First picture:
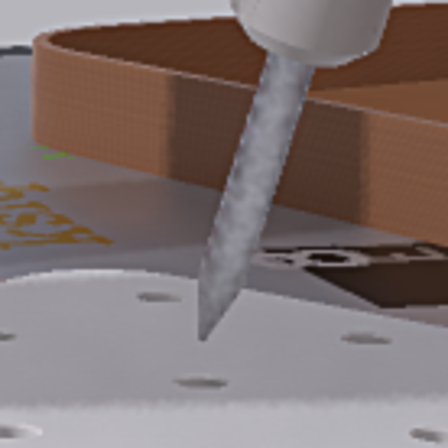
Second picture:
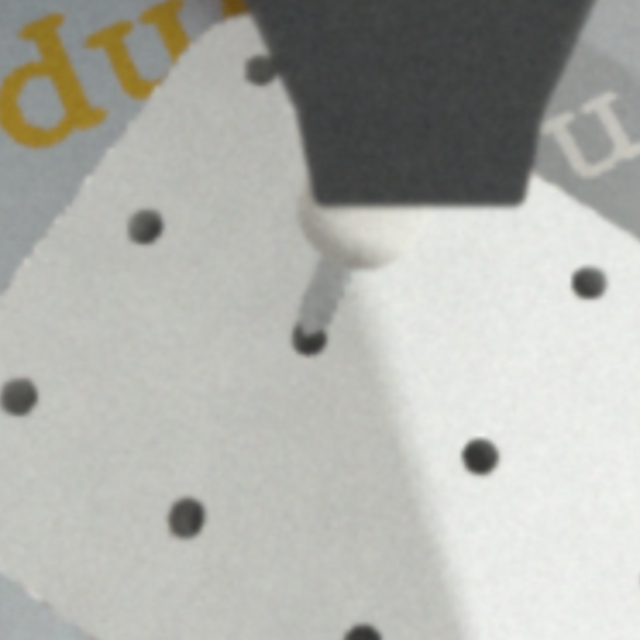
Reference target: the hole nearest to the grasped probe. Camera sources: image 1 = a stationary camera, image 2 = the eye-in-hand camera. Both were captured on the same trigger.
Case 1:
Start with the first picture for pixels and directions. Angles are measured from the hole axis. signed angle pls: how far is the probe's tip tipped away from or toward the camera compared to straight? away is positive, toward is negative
+14.4°
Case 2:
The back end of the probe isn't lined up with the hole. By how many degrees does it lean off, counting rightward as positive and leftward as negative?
+14.5°
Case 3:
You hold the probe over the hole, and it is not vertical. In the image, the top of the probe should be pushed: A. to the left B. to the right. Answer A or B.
A
